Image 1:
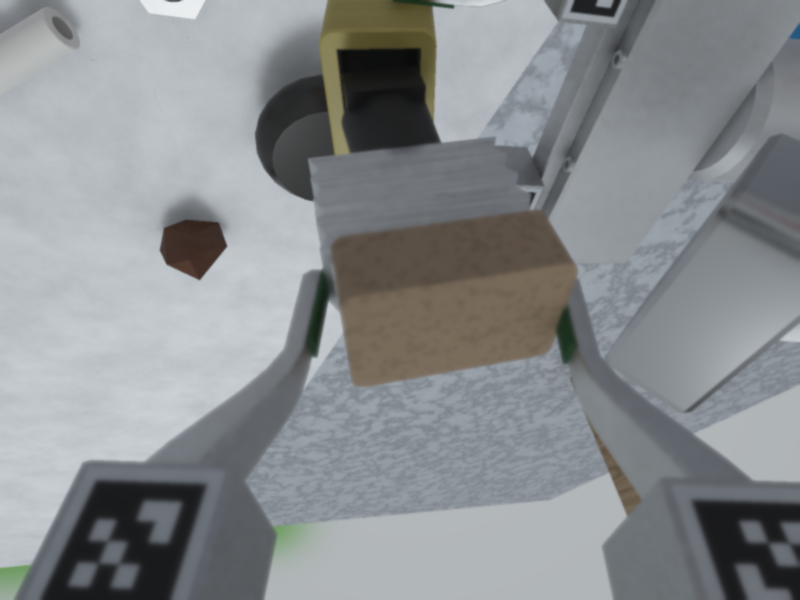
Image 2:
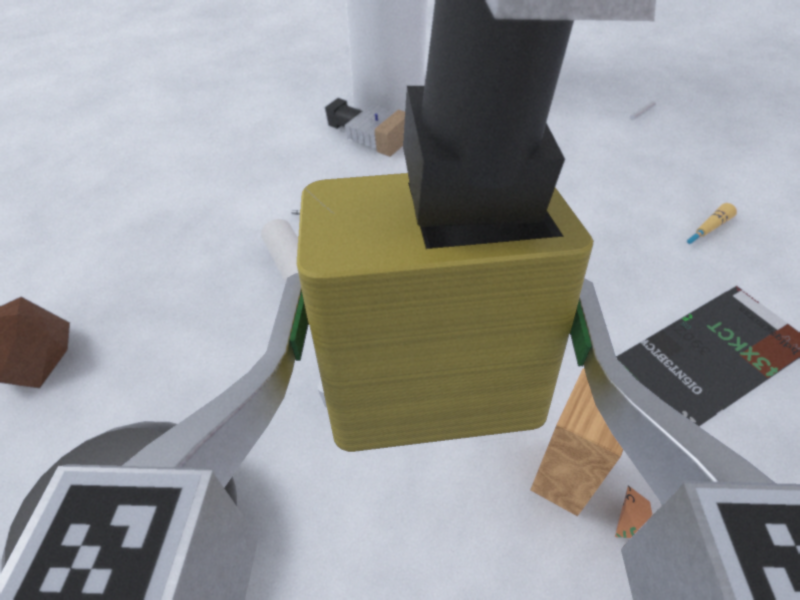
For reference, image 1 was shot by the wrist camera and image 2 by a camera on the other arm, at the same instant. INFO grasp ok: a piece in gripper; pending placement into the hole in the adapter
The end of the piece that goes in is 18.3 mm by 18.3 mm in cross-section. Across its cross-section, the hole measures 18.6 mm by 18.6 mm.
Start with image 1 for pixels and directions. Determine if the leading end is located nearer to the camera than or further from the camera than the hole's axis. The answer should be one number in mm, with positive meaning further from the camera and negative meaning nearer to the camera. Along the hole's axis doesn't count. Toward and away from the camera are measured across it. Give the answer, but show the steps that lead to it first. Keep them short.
Image 1: leading end at (380, 104), hole at (380, 88)
Image 2: leading end at (468, 186), hole at (479, 207)
Let g be the gap along the axis, d the offset away from image 1's camera, and s the offset to the right in image 1
s ≈ 0.1 mm
In image 1 it looks 3.6 mm out along the axis: 0.49 g + 0.87 d = 3.6
In image 2 it looks 3.0 mm out along the axis: 0.87 g - 0.09 d - 0.49 s = 3.0
Solving: g = 3.7 mm, d = 2.0 mm
Answer: +2.0
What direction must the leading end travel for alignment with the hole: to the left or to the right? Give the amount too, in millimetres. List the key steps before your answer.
Leading end at (380, 104), hole at (380, 88)
Gap along the axis ≈ 3.8 mm
Pushed straight in, it lands at (380, 96)
Its miss has a component of 0.3 px to the right
Scale that way ≈ 3.88 px/mm
Offset = 0.3 / 3.88 = 0.1 mm
Answer: left, 0.1 mm
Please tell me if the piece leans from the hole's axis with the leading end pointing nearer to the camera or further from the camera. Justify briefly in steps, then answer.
Leading end at (380, 104)
50 mm back along its center line: (423, 229)
If it were straight, that would be at (375, 245)
The difference has a component of 14.4 px nearer to the camera
At about 3.73 px/mm, that's 14.4 / 3.73 = 3.9 mm
Its rear end leans asin(3.9 / 50) = 4° that way, so its leading end points further from the camera
Answer: further
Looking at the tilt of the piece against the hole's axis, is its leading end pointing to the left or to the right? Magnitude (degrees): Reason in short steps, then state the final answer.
Leading end at (380, 104)
50 mm back along its center line: (423, 229)
If it were straight, that would be at (375, 245)
The difference has a component of 46.6 px to the right
At about 5.19 px/mm, that's 46.6 / 5.19 = 9.0 mm
Its rear end leans asin(9.0 / 50) = 10° that way, so its leading end points to the left
Answer: left, 10°
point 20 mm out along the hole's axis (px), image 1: (379, 134)
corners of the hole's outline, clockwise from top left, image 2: (413, 184), (519, 175), (556, 233), (430, 245)
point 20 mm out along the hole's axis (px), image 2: (490, 74)
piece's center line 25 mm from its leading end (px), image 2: (502, 9)
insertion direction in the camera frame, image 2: [0.02, 0.75, 0.66]
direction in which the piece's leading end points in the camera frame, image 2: [-0.06, 0.62, 0.78]
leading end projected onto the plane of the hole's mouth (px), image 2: (466, 208)
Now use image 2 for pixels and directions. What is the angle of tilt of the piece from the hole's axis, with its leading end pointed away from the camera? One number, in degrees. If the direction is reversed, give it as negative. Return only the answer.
+9
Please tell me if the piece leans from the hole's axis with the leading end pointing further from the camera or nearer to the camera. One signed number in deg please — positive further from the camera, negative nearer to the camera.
+9
